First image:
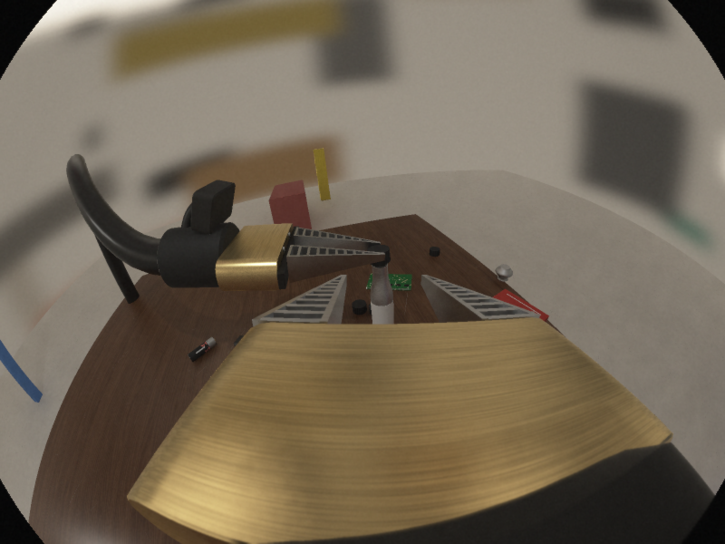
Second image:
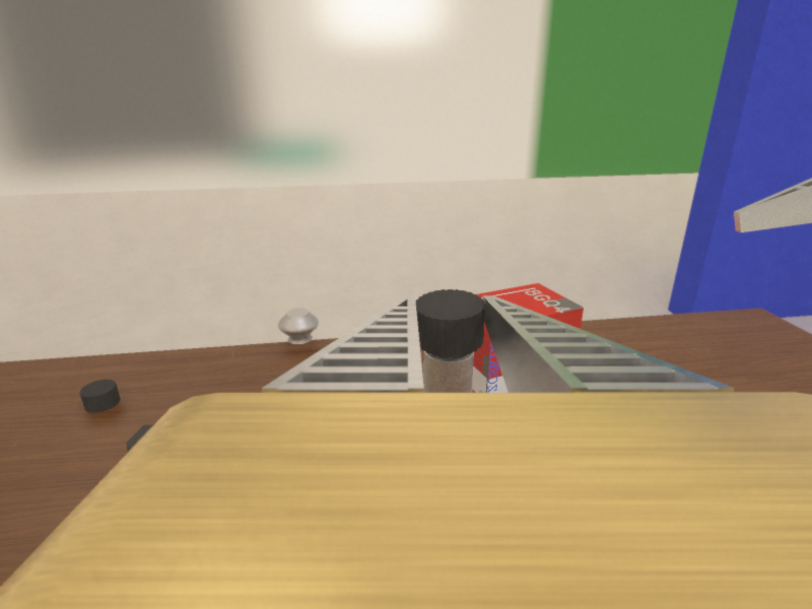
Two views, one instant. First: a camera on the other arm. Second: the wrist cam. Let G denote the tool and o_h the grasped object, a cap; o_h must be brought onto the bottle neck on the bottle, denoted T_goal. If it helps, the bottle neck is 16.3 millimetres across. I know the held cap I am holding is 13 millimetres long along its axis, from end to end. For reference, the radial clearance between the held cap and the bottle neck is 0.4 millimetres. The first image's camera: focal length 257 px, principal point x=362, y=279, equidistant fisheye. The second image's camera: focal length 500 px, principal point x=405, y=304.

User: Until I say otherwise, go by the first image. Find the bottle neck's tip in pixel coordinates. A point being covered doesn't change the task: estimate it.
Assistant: x=379, y=263
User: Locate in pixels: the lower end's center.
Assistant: x=379, y=260
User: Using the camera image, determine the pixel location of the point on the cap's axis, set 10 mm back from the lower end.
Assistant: x=378, y=251
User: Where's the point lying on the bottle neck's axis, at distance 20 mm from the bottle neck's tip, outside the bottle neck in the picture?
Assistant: x=378, y=246
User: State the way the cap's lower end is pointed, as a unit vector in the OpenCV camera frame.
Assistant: [0.14, 0.85, 0.51]
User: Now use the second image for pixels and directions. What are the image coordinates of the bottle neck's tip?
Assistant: x=449, y=349
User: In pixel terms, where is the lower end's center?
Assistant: x=449, y=339
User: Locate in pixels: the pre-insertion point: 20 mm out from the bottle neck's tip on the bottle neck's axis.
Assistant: x=450, y=293
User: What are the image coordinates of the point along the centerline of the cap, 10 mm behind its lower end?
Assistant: x=449, y=312
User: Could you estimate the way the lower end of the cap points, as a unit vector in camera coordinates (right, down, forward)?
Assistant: [0.04, 0.90, 0.44]
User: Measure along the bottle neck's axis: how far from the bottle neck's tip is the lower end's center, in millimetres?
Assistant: 4 mm
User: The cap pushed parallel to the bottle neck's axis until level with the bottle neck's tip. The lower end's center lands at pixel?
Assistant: x=449, y=349
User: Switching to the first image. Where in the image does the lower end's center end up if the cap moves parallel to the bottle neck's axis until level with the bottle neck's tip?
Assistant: x=379, y=263
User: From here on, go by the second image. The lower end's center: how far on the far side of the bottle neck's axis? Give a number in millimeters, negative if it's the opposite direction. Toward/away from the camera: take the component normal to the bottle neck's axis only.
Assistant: 0
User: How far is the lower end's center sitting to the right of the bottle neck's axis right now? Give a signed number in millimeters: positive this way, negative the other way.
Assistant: 0
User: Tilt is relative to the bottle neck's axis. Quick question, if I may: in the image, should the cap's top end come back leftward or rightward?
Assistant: It should come back 2° rightward.
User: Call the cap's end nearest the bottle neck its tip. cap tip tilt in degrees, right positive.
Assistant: 2
